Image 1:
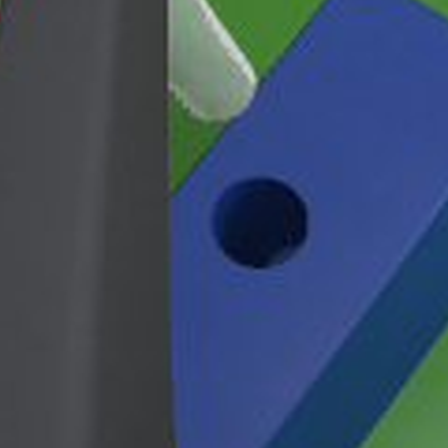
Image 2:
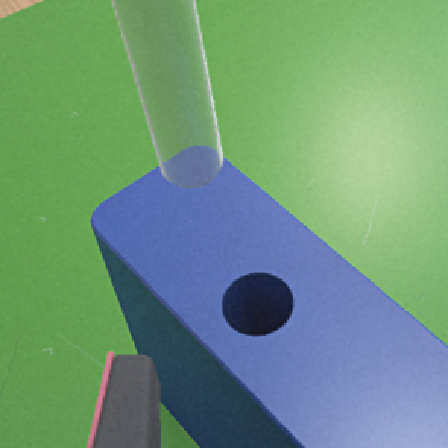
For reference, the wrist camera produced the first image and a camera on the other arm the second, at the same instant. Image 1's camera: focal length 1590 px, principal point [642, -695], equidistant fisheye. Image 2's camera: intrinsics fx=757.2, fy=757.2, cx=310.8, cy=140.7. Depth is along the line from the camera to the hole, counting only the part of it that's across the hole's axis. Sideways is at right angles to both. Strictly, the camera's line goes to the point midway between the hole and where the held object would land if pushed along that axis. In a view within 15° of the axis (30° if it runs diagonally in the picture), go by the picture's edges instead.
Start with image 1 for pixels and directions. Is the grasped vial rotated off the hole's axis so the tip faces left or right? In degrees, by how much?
3° right
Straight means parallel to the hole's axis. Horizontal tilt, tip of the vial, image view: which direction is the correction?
Left
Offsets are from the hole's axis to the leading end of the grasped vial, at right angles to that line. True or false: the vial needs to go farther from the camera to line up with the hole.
False
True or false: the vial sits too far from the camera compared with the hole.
True
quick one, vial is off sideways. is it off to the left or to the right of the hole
to the right
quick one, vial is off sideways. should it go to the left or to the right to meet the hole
to the left
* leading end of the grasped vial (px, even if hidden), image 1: [219, 87]
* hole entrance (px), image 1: [259, 222]
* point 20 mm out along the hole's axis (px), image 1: [233, 185]
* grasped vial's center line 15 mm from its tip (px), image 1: [184, 43]
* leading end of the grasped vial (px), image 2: [192, 165]
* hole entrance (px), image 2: [257, 303]
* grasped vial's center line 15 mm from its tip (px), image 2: [176, 96]
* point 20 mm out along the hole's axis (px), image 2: [250, 237]
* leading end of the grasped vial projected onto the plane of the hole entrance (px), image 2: [215, 292]
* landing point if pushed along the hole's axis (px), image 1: [265, 166]
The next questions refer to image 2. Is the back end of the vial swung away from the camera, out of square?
No
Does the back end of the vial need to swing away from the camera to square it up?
Yes
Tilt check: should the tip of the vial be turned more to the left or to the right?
left
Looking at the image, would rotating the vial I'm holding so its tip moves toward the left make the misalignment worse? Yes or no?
No
